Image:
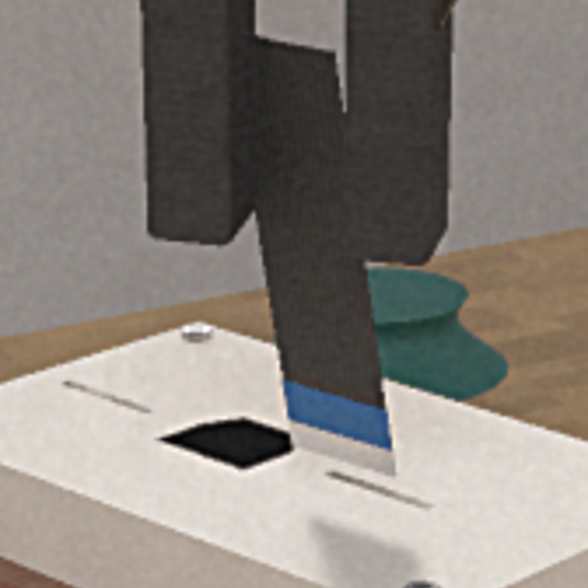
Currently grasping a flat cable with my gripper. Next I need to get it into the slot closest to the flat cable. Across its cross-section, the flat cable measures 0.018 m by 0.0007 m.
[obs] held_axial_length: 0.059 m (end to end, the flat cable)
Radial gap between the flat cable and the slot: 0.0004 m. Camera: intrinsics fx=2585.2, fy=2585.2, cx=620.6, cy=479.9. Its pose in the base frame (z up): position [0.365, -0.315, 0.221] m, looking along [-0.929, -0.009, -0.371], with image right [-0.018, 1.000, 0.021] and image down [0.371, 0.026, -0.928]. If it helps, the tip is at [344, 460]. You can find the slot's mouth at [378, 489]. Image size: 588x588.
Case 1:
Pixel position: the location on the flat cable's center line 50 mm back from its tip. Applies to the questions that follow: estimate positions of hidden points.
[289, 106]
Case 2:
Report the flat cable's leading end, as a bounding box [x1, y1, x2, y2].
[293, 444, 396, 477]
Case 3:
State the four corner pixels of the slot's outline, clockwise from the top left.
[324, 473], [332, 470], [434, 505], [426, 508]
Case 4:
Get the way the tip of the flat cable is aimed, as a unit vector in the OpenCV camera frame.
[0.08, 0.87, 0.49]
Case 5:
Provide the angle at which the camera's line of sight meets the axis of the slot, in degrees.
68 deg
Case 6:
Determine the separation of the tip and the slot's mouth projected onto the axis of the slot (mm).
6 mm
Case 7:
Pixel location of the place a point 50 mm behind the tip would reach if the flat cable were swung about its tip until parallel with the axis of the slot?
[336, 89]
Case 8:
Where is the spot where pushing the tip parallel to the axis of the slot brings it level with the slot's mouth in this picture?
[344, 504]
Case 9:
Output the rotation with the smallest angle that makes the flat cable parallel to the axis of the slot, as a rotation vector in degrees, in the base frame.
[-6, -8, 0]
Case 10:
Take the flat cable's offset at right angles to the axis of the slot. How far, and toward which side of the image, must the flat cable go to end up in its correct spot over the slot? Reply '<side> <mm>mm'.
right 5mm
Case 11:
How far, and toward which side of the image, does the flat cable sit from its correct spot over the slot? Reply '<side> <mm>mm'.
left 5mm
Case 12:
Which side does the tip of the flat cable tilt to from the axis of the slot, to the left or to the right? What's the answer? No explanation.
Right
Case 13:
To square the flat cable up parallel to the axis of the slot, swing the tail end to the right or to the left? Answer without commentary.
Right
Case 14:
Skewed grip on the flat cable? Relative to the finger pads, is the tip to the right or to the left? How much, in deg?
Right, 7 deg
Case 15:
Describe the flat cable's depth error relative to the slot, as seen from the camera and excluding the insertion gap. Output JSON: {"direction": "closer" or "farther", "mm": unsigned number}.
{"direction": "closer", "mm": 5}
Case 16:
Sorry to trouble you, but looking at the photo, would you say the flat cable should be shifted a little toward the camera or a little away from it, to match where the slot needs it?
away
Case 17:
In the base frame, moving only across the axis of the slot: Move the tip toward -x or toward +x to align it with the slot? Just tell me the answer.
-x
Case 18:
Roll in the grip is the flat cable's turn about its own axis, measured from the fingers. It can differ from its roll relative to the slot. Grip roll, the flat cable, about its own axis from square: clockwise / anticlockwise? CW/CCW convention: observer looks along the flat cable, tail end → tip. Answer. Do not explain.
Clockwise
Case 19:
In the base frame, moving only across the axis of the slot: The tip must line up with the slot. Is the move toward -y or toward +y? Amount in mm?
+y, 4 mm
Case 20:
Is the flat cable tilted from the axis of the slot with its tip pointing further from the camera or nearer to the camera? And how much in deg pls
Further, 7 deg
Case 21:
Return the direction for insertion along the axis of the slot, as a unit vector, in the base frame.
[0.00, 0.00, -1.00]
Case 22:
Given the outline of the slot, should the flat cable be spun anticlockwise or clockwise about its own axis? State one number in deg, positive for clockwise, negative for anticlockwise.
+2
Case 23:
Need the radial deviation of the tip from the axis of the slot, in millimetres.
7 mm
